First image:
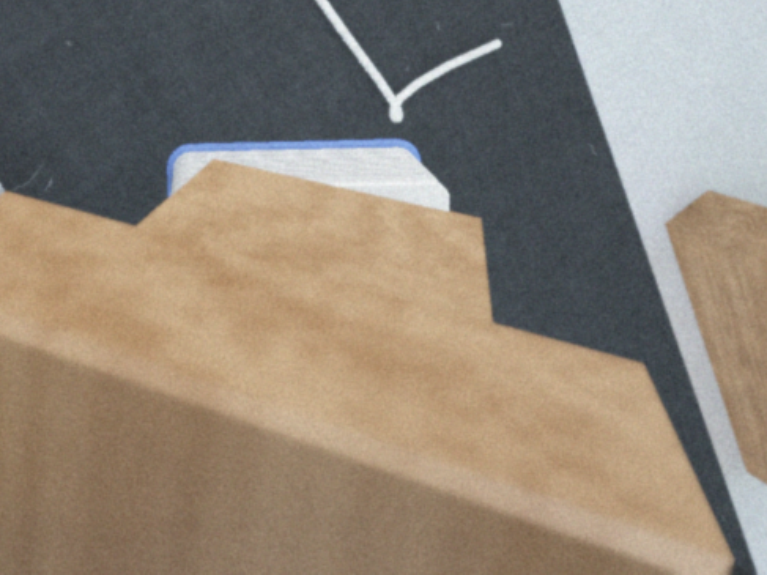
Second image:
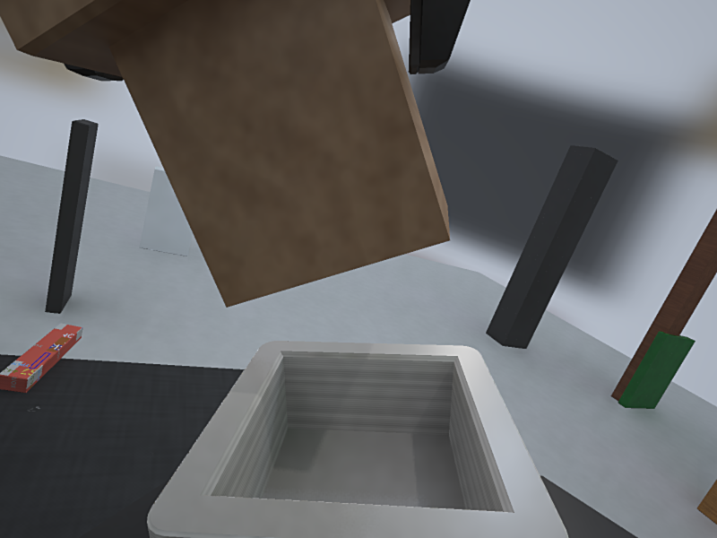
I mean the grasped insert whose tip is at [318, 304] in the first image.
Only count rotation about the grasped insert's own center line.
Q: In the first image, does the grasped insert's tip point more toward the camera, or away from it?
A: away
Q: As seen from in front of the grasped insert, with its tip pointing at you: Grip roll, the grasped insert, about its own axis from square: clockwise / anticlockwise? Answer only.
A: anticlockwise
